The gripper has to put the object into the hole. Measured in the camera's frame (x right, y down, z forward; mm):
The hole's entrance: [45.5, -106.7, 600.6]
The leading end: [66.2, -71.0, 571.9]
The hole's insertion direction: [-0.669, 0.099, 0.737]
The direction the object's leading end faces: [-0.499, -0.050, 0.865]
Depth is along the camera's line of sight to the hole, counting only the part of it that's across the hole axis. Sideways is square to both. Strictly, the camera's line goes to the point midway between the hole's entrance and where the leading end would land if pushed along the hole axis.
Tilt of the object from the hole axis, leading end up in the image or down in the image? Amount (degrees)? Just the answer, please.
Up, 5°

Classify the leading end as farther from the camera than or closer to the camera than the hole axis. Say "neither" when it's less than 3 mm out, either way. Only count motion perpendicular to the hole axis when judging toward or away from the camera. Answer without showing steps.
Closer

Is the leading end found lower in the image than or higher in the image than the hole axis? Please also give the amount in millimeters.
Lower, 36.4 mm

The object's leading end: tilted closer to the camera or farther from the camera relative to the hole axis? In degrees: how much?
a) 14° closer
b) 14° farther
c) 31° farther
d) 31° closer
b
